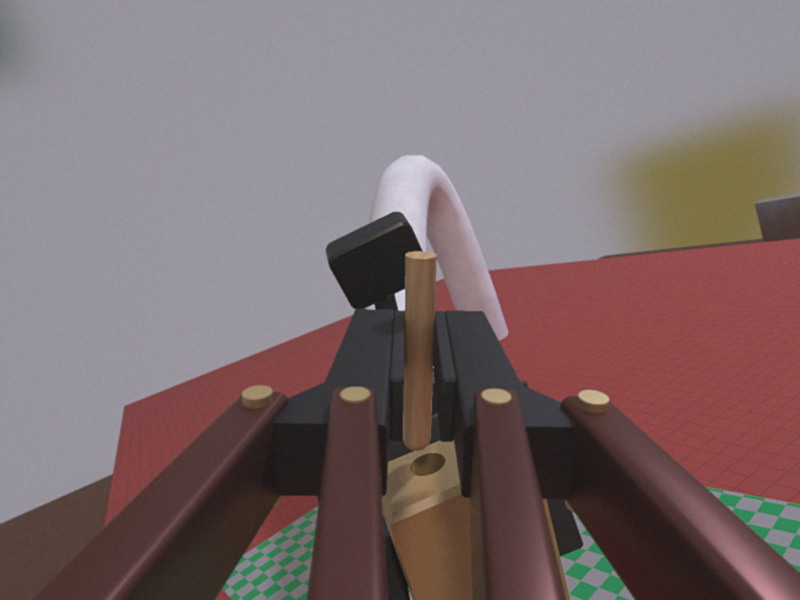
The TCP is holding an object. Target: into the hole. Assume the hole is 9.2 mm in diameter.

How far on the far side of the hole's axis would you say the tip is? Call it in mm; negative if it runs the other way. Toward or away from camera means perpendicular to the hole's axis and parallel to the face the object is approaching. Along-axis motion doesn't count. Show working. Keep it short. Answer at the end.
Tip at (416, 448), hole at (427, 464)
Gap along the axis ≈ 3.3 mm
Pushed straight in, it lands at (419, 459)
Its miss has a component of 7.1 px farther from the camera
Scale that way ≈ 2.26 px/mm
Offset = 7.1 / 2.26 = 3.1 mm
Answer: 3.1

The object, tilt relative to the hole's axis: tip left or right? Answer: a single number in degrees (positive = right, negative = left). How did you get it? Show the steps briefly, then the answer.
Tip at (416, 448)
50 mm back along its center line: (421, 256)
If it were straight, that would be at (358, 263)
The difference has a component of 61.1 px right
At about 4.42 px/mm, that's 61.1 / 4.42 = 13.8 mm
Its tail end leans asin(13.8 / 50) = 16° that way, so its tip points left
Answer: -16

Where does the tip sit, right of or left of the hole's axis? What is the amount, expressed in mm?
1.5 mm left

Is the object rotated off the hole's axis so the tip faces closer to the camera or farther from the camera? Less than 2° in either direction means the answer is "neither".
farther

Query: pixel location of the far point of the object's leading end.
(415, 444)

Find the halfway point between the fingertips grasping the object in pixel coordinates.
(418, 335)

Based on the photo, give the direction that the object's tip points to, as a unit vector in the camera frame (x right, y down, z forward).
[-0.02, 0.95, 0.31]
